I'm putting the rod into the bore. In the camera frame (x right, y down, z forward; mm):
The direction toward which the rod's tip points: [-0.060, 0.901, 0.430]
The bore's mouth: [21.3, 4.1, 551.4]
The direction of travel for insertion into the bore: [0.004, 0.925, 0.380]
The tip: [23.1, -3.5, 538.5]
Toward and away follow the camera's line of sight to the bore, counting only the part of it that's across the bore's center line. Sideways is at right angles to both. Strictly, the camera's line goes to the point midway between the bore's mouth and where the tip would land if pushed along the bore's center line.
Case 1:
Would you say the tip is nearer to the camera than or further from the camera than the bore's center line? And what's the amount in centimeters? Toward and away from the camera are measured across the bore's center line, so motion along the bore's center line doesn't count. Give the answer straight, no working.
0.90 cm nearer

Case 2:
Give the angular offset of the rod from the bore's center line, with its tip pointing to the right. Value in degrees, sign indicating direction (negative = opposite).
-4

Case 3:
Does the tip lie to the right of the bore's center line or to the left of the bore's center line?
right

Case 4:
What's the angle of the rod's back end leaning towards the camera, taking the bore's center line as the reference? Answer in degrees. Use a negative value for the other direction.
3
